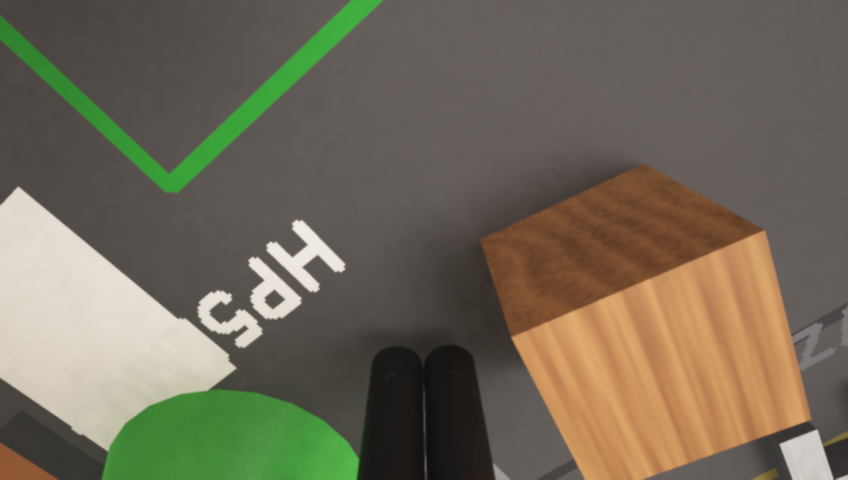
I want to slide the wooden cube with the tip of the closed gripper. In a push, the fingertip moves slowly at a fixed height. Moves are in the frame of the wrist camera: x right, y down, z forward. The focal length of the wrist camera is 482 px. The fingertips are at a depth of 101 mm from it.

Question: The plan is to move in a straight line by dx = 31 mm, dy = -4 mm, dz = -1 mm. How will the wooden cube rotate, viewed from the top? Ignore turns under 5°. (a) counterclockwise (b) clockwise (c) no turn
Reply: a
